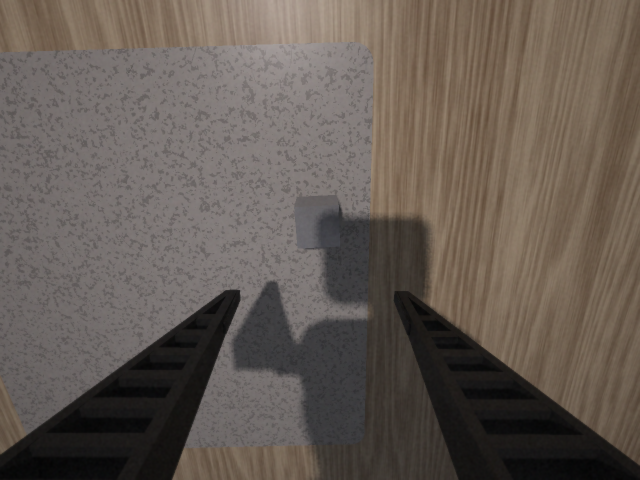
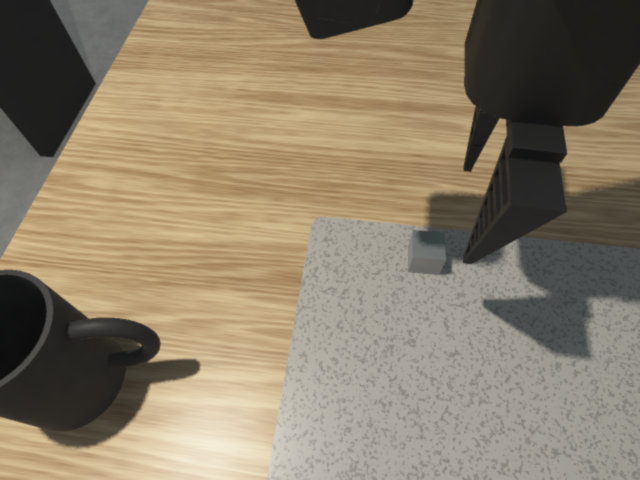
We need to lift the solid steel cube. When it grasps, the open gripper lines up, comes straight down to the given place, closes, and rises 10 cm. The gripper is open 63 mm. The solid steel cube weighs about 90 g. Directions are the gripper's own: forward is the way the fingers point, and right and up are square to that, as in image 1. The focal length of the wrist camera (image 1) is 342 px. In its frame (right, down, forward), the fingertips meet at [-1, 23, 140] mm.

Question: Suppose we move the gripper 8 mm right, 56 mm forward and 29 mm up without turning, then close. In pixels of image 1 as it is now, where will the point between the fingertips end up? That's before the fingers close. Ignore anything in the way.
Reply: [332, 194]

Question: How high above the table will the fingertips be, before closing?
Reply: 11 mm

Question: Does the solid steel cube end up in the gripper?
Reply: No

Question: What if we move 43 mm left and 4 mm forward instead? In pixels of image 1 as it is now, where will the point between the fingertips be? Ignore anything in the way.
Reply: [214, 289]

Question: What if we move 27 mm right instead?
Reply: [384, 295]
